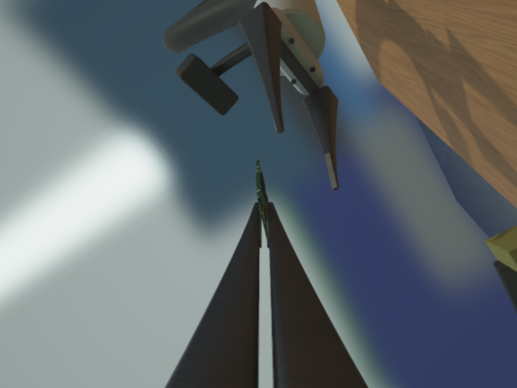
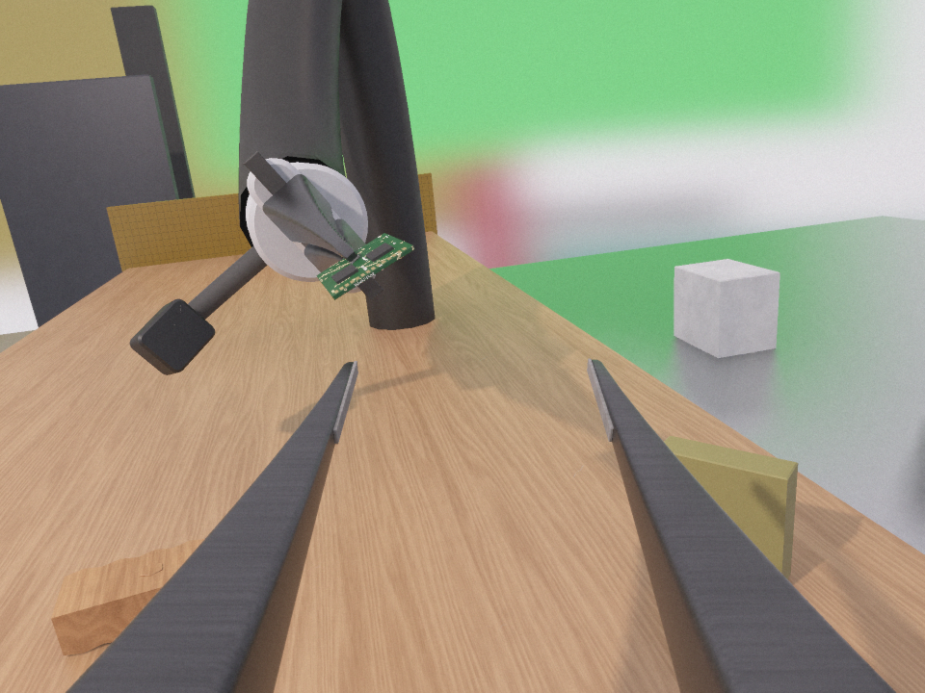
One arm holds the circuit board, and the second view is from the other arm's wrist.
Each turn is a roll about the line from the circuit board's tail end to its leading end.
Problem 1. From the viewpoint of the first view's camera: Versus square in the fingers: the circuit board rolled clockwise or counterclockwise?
Counterclockwise
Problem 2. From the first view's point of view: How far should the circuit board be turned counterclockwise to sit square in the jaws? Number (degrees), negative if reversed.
-10.3
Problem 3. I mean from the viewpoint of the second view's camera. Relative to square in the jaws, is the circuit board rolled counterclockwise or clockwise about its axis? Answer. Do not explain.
Clockwise
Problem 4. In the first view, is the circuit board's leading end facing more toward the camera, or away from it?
Away
